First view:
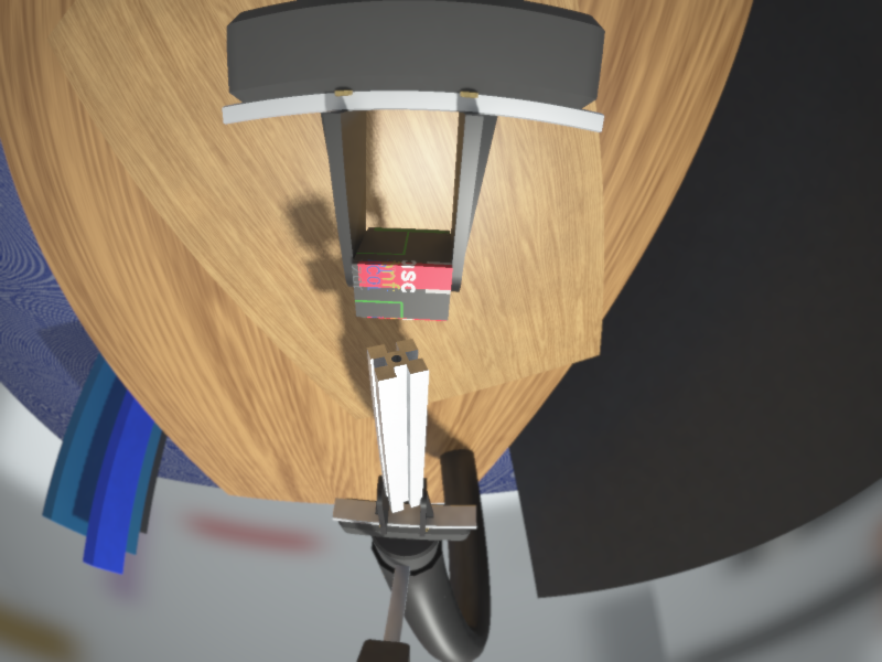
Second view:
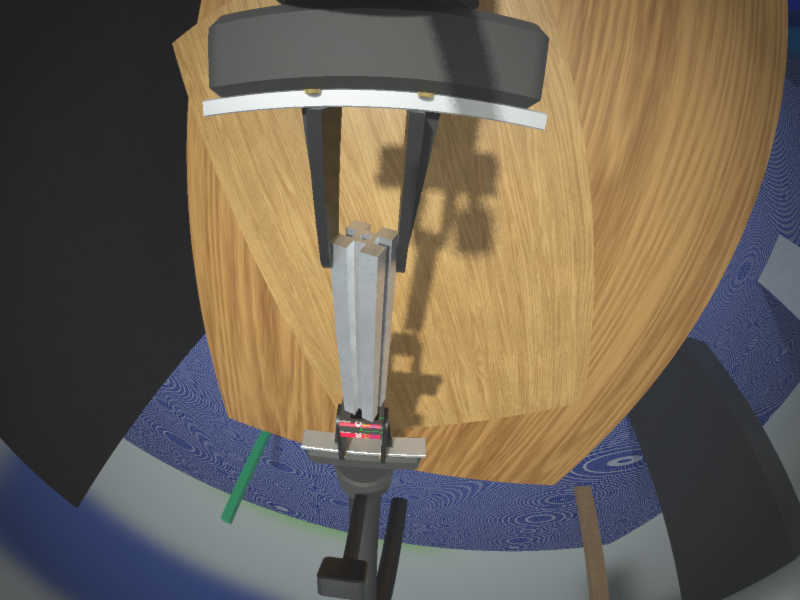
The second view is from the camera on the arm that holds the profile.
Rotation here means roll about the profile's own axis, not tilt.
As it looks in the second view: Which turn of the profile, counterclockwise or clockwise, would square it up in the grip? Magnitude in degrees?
22° counterclockwise

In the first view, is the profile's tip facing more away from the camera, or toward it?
toward

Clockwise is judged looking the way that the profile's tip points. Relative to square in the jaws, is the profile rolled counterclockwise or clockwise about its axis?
clockwise

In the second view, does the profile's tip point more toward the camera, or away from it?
away

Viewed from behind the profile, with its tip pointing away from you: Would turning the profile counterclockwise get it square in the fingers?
yes

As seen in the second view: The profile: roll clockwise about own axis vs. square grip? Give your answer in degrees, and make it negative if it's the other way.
+22
